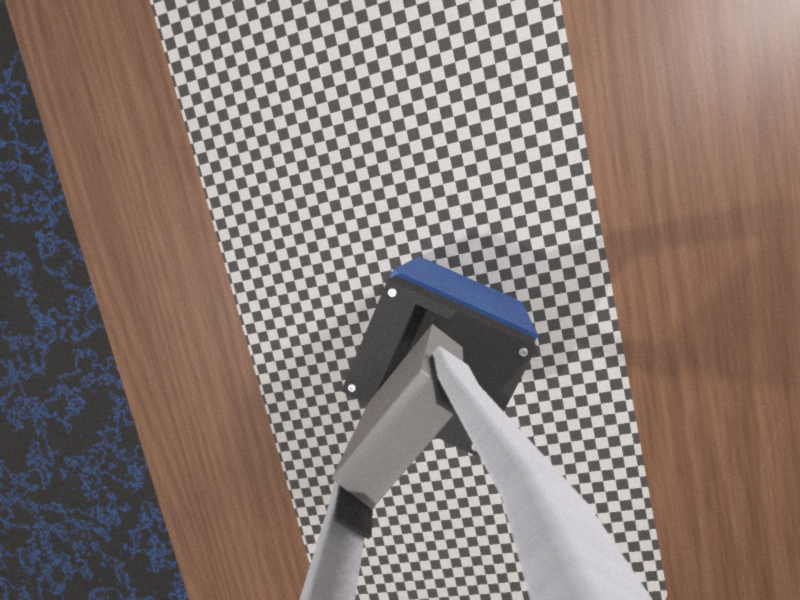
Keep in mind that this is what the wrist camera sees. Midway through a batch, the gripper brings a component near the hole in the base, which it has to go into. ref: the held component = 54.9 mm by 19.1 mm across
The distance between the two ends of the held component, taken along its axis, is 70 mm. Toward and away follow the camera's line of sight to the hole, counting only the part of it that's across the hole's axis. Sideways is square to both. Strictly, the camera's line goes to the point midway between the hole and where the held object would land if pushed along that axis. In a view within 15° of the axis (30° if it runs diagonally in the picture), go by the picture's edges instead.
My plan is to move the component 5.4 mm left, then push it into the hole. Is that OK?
Not yet. Tilt the component's tail end 3.0° left, pivoting on its leading end. Twist it 14.2° counterclockwise, as seen from its tail end. Then make that move, and guide it straight in.
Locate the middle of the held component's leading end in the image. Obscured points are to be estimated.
[414, 376]
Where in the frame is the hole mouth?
[412, 355]
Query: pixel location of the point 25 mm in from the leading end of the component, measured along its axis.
[408, 394]
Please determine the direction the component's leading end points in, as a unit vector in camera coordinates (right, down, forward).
[0.11, -0.17, 0.98]
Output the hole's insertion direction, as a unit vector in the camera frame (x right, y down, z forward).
[0.16, -0.16, 0.97]
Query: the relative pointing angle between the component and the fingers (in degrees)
12.5
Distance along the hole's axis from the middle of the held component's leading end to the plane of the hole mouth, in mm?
27.2 mm
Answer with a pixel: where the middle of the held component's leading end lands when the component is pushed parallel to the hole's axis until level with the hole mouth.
[421, 360]
